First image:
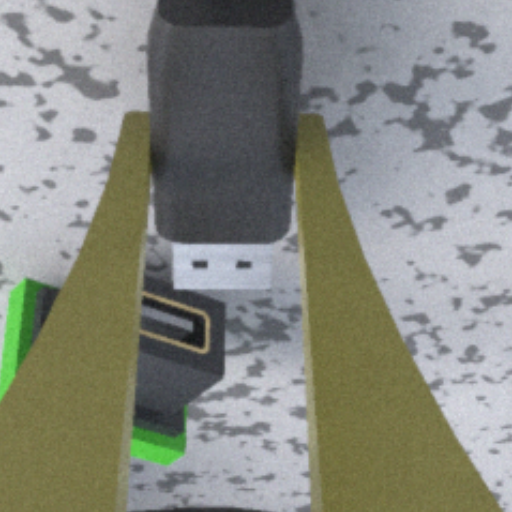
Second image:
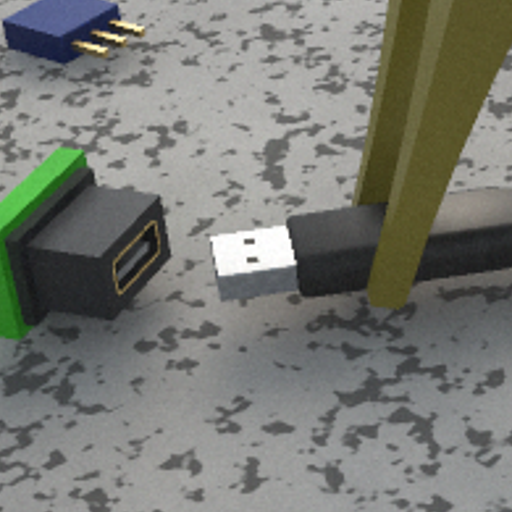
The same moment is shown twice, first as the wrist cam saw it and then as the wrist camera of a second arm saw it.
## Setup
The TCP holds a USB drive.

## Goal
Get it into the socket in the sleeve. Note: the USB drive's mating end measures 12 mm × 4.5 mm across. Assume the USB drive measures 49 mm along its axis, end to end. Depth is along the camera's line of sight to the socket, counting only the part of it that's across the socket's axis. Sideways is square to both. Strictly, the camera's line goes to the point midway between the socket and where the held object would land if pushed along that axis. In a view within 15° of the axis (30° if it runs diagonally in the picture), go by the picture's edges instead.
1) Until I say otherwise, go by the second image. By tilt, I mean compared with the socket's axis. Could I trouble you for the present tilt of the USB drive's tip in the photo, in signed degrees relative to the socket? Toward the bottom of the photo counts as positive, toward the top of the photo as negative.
+17.1°
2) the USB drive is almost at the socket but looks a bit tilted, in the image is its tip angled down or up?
its tip is angled down.
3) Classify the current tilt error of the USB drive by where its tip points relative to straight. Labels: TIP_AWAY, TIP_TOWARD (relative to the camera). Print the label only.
TIP_TOWARD
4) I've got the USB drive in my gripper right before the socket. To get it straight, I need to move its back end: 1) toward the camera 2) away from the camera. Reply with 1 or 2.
1
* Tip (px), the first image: (222, 274)
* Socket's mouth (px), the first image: (164, 319)
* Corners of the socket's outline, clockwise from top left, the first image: (123, 288), (205, 316), (204, 350), (121, 323)
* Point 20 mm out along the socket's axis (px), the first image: (251, 252)
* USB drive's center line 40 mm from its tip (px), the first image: (224, 63)
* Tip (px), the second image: (214, 269)
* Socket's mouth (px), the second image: (136, 257)
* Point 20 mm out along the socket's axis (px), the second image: (252, 274)
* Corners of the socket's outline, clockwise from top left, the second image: (153, 222), (159, 250), (119, 292), (113, 264)
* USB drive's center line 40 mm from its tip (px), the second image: (477, 230)
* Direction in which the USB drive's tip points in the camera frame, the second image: [-0.99, 0.15, -0.04]
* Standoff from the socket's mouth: 13.6 mm
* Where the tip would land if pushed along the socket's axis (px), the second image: (136, 257)
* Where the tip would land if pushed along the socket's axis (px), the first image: (164, 319)
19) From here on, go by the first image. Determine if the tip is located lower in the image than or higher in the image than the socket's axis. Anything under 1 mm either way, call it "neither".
neither
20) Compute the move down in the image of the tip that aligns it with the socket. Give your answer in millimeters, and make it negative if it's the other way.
0.0
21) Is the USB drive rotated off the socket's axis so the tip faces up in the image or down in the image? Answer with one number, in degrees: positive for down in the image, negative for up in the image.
25.2
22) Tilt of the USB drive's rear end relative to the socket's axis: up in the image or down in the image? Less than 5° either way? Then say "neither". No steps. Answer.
Up
